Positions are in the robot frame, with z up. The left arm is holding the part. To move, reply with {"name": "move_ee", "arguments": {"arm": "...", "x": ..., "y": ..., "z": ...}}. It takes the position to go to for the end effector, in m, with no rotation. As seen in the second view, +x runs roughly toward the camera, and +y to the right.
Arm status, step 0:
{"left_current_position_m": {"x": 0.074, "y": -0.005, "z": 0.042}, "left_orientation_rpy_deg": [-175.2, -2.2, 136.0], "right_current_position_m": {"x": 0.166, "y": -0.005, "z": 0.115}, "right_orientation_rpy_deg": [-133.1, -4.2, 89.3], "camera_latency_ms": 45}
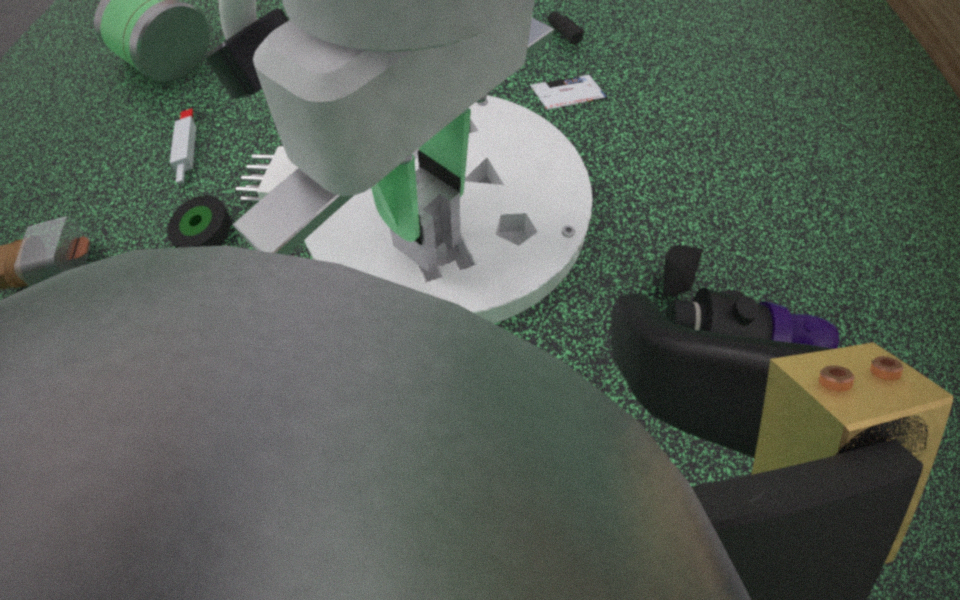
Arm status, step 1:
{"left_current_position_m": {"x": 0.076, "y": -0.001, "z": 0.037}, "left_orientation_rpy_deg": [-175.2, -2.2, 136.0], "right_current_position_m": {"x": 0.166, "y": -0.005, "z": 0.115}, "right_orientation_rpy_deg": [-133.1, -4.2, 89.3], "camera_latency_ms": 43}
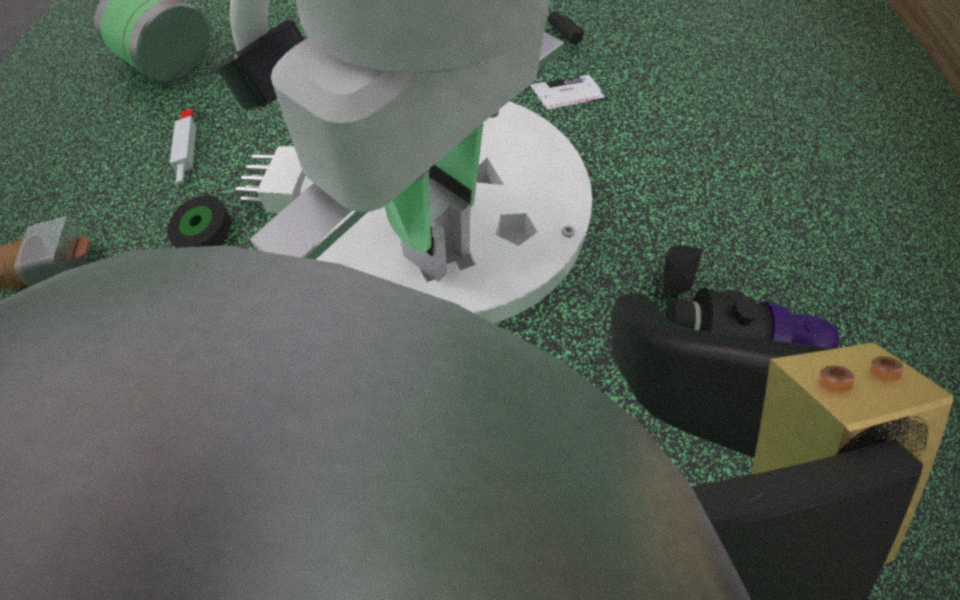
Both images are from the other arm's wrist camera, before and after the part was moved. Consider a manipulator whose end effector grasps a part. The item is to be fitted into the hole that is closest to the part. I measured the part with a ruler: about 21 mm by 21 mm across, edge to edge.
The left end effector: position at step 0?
{"x": 0.074, "y": -0.005, "z": 0.042}
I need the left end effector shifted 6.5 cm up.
{"name": "move_ee", "arguments": {"arm": "left", "x": 0.076, "y": -0.001, "z": 0.102}}
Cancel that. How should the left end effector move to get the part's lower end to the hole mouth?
{"name": "move_ee", "arguments": {"arm": "left", "x": 0.075, "y": 0.001, "z": 0.036}}
